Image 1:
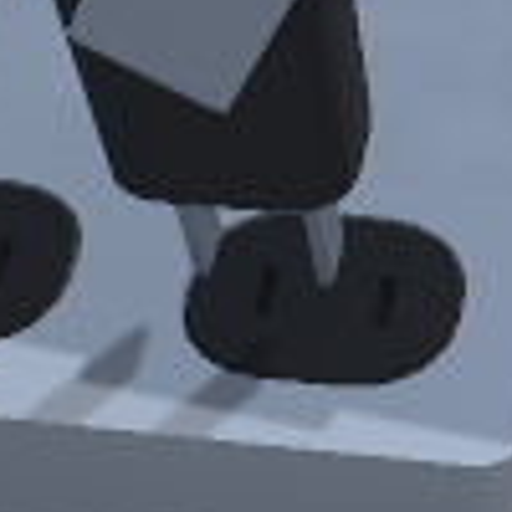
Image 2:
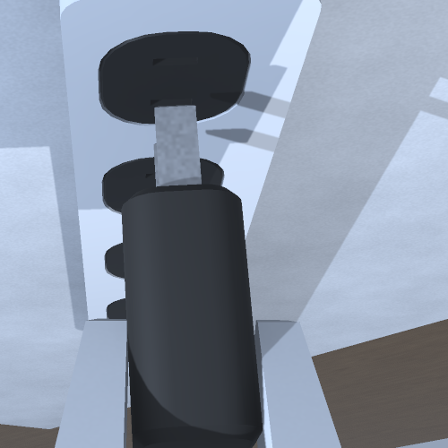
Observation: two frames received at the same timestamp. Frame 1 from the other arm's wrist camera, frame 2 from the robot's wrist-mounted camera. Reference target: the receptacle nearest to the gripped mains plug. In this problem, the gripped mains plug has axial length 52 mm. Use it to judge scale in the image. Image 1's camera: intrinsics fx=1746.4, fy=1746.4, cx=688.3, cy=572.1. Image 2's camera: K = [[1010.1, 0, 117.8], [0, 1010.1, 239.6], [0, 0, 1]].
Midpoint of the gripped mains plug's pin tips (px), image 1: [270, 258]
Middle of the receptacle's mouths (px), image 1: [324, 295]
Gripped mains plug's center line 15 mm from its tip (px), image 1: [245, 151]
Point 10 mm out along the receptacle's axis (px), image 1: [311, 229]
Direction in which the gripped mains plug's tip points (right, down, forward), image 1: [-0.04, 0.53, 0.85]
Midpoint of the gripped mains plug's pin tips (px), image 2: [173, 125]
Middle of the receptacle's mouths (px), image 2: [173, 82]
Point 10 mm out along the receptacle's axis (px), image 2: [177, 139]
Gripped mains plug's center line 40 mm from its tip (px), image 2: [190, 369]
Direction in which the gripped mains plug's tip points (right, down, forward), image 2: [-0.04, -0.93, 0.36]
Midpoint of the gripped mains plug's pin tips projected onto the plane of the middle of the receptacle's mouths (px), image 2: [171, 98]
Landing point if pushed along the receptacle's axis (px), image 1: [278, 290]
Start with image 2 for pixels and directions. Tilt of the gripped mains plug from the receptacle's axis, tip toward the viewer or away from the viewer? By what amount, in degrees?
0 degrees
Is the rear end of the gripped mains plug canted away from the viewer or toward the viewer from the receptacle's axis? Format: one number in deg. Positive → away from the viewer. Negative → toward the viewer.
0
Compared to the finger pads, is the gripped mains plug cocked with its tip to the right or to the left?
Left
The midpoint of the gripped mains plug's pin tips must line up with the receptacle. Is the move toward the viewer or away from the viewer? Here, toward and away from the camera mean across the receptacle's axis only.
Toward
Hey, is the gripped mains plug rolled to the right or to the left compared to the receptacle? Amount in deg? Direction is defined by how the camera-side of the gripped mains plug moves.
Left, 1 degree
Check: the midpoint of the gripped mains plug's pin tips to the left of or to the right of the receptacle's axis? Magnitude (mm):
Left, 0.4 mm
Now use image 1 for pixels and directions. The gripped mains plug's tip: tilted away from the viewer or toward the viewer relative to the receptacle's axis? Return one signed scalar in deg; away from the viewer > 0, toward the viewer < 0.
0
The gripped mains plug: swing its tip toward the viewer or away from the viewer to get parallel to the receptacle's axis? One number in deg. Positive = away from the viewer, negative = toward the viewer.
0
